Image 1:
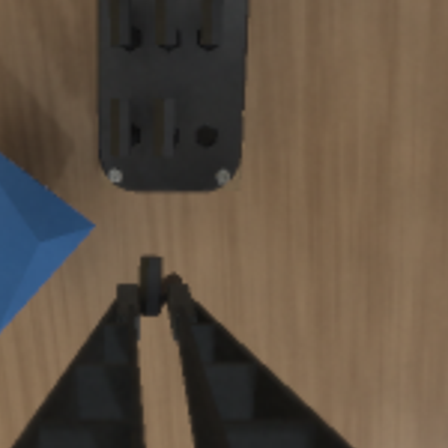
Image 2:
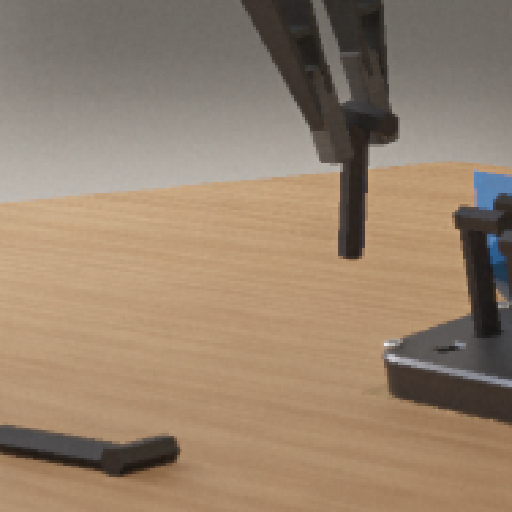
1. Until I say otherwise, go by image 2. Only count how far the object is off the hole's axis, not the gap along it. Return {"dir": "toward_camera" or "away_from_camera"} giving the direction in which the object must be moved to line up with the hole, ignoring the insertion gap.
{"dir": "toward_camera"}

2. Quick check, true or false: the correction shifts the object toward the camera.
True

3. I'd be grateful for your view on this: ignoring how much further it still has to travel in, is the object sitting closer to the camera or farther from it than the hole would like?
farther

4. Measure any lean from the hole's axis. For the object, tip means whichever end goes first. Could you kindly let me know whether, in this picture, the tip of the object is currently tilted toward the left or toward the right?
The tip is tilted toward the left.

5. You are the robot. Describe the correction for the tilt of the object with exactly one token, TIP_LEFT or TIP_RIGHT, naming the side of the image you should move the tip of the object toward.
TIP_RIGHT

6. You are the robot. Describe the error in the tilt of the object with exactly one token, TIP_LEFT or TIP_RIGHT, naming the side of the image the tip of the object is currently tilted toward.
TIP_LEFT

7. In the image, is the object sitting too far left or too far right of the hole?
Left

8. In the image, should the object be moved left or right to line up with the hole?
Right

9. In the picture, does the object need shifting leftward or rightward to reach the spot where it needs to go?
It needs shifting rightward.
